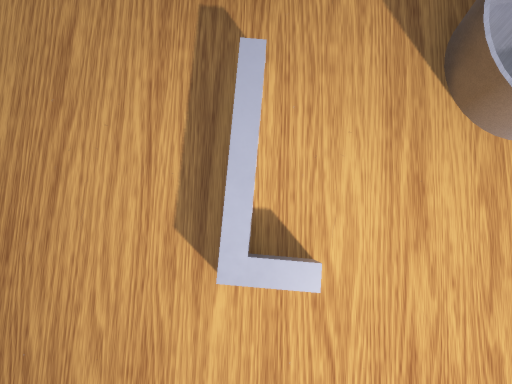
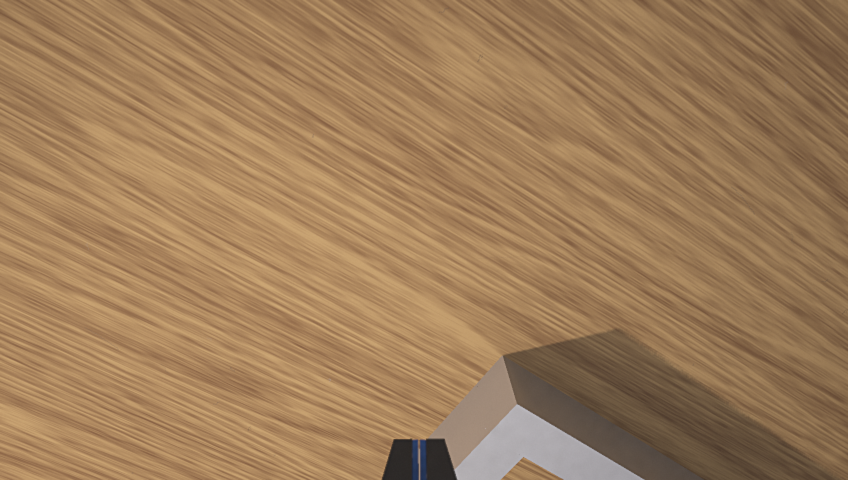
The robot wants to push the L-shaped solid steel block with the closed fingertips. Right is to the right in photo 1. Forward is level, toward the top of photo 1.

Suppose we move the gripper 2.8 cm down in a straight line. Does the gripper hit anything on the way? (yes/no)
no
